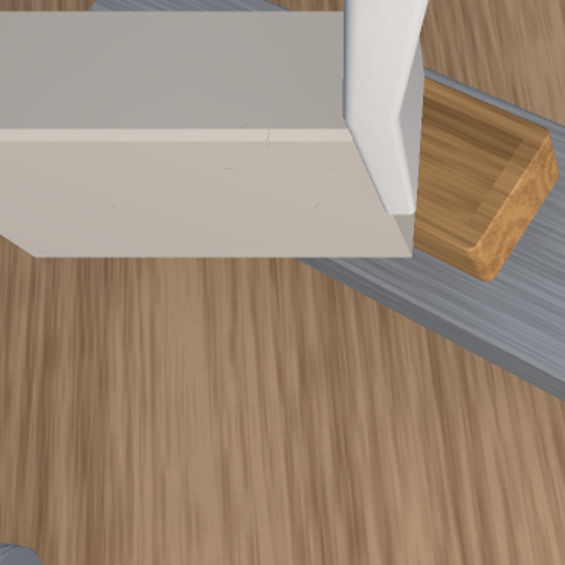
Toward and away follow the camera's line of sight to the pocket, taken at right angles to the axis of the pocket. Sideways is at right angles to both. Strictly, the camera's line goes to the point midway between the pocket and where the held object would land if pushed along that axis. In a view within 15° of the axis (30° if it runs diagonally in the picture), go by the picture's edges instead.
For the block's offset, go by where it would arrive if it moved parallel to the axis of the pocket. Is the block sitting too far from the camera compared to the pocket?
No
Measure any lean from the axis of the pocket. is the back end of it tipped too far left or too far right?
right
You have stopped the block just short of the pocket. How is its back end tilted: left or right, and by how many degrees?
Right, 5°
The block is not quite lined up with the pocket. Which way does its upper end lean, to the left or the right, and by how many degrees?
To the right, 5°
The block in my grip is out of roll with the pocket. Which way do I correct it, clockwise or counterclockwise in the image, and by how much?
Clockwise, by 30°.
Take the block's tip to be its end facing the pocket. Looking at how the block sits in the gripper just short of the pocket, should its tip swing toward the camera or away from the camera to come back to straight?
Its tip should swing 5° toward the camera.
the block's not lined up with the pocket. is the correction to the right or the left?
to the right
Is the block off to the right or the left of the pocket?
It's off to the left.
